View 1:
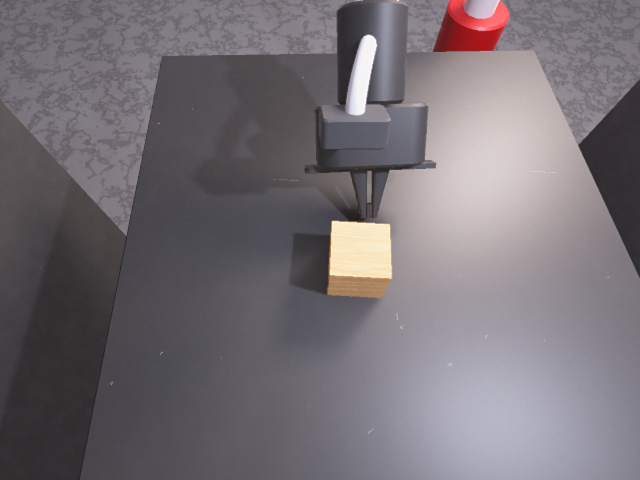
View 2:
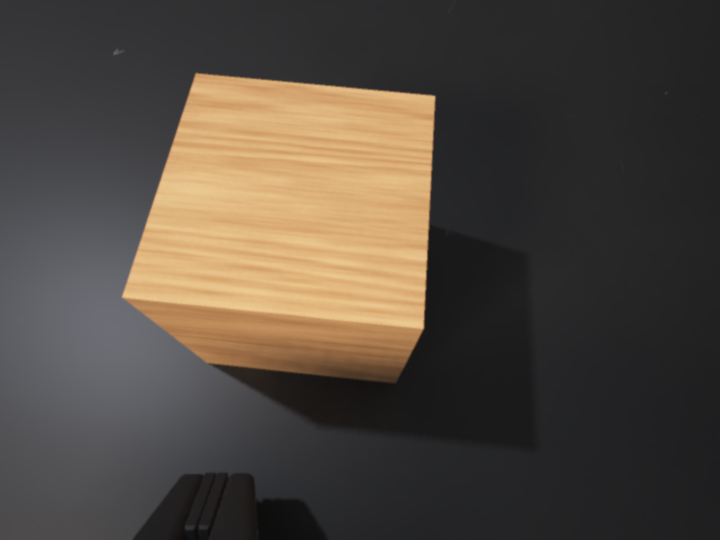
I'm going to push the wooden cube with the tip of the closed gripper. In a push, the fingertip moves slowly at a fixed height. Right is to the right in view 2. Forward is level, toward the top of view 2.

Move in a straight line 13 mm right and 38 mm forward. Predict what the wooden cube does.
It slides along with almost no turn.
